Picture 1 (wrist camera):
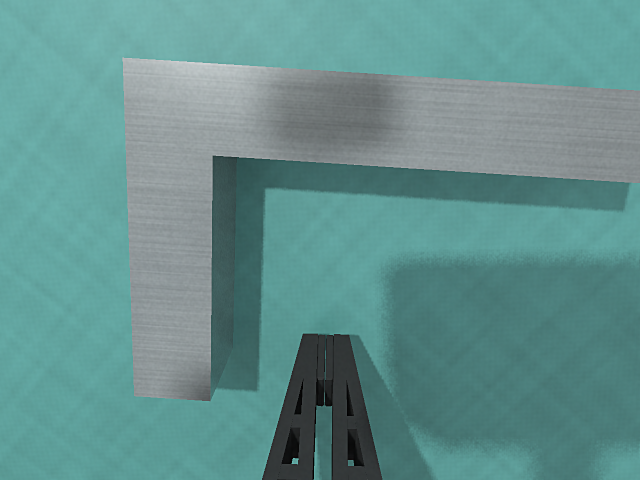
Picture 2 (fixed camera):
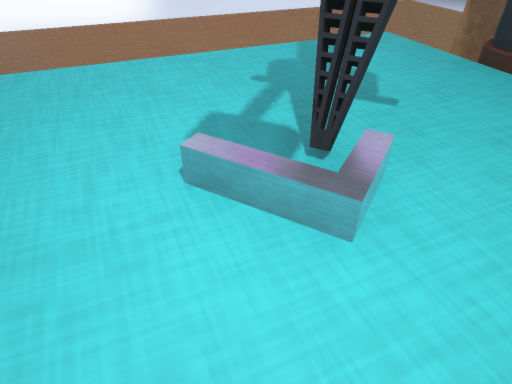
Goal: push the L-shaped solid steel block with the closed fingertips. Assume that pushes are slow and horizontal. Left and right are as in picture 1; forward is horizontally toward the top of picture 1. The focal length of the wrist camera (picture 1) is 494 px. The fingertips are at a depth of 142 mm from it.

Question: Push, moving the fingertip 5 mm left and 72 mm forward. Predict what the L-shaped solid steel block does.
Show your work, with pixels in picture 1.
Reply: The push goes from (325, 348) to (306, 86).
In picture 1, it goes mostly up.
The center of mass is at (312, 173).
The push's line passes through the center of mass.
Pushing up, through the center of mass, slides it with almost no turn.
Answer: It slides along with almost no turn.

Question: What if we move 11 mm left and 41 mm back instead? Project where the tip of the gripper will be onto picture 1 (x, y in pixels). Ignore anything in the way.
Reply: (289, 471)

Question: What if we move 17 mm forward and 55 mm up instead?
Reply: (322, 402)
